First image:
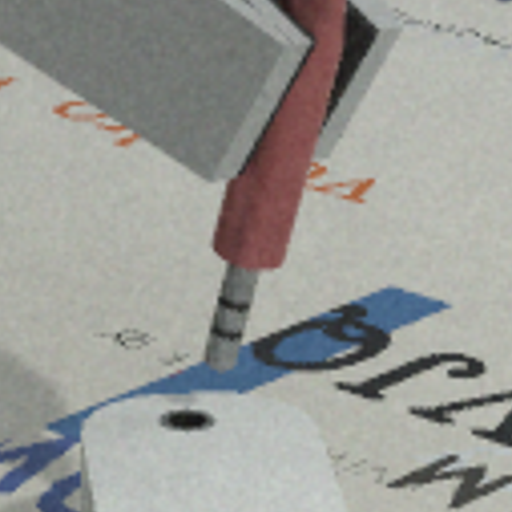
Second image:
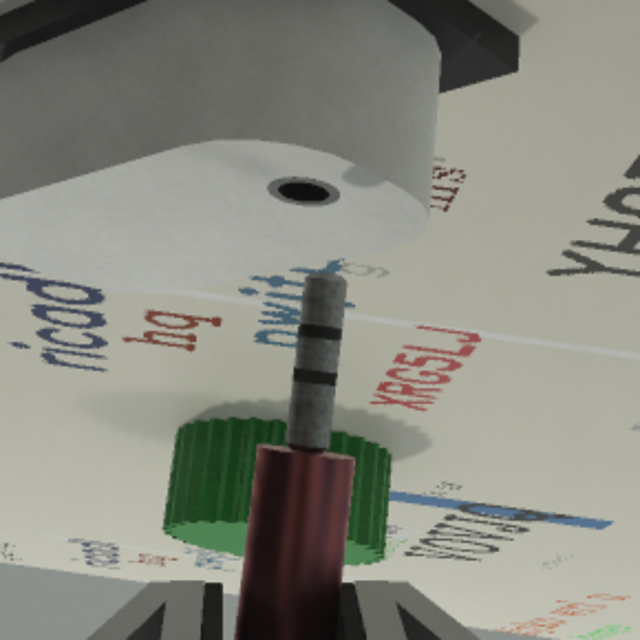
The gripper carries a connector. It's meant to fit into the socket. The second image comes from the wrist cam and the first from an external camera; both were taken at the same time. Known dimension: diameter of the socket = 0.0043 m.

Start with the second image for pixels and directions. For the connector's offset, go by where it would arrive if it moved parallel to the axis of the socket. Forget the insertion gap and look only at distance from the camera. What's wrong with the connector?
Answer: Too far from the camera.

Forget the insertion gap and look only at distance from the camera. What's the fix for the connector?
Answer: Move it toward the camera.

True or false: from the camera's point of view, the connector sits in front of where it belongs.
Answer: False

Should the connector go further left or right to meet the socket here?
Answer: left

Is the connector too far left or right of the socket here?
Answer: right

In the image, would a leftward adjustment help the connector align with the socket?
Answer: Yes

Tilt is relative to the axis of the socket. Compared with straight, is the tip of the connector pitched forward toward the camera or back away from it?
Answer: The tip is pitched forward toward the camera.

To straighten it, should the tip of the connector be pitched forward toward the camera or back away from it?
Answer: The tip should be pitched back away from the camera.
